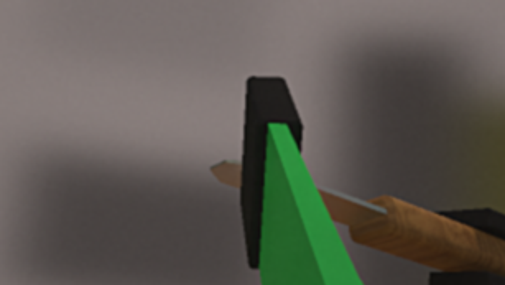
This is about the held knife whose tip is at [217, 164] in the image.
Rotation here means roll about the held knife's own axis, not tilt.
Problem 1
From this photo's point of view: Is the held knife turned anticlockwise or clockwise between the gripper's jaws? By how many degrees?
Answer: anticlockwise, 11.3°

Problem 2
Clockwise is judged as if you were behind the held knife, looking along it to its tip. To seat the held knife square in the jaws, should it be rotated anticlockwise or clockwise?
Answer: anticlockwise
